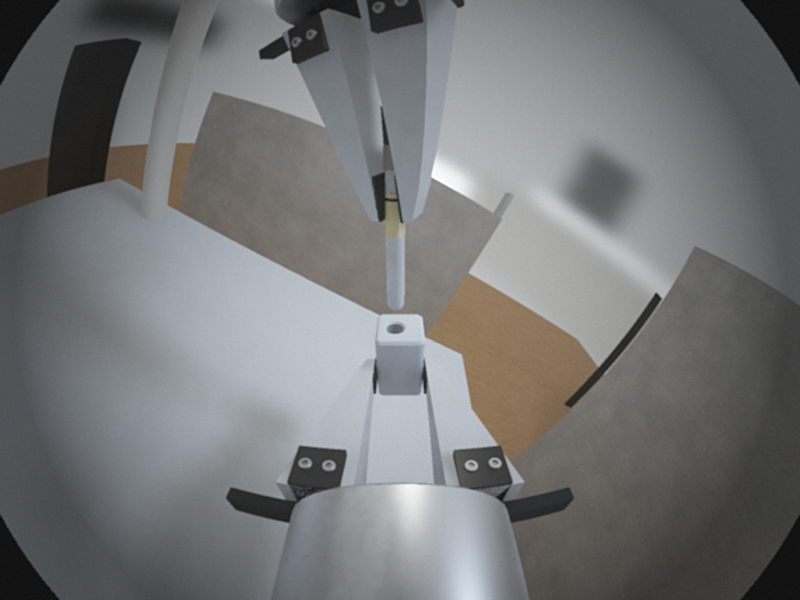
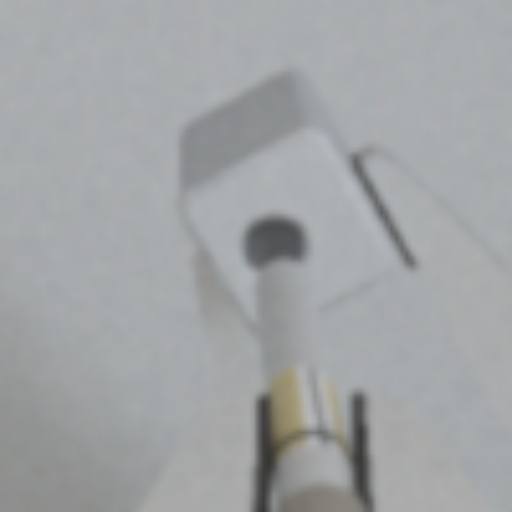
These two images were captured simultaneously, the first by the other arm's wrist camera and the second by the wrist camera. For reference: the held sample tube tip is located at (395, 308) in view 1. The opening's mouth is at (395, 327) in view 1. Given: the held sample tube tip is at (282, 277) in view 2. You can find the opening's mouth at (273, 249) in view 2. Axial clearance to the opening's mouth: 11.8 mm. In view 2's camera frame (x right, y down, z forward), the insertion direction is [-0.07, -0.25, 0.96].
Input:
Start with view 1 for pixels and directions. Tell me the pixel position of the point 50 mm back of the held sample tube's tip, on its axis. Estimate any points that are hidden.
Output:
(395, 210)

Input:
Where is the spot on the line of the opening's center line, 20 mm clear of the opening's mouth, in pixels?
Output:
(394, 294)

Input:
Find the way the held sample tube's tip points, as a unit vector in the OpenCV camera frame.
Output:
[0.00, 0.87, 0.50]

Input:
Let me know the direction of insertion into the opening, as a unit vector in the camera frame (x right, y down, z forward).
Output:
[0.00, 0.87, 0.50]

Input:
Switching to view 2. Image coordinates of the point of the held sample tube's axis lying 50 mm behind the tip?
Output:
(307, 443)

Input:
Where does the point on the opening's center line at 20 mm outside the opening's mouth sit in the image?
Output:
(281, 300)

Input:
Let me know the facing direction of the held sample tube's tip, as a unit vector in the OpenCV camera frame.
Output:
[-0.07, -0.25, 0.96]

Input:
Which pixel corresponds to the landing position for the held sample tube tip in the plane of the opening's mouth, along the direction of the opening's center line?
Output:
(277, 249)

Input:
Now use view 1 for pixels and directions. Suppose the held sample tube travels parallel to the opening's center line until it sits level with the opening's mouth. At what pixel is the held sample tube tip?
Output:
(396, 327)

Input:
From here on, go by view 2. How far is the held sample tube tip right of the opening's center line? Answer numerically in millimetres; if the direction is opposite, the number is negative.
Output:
0.6
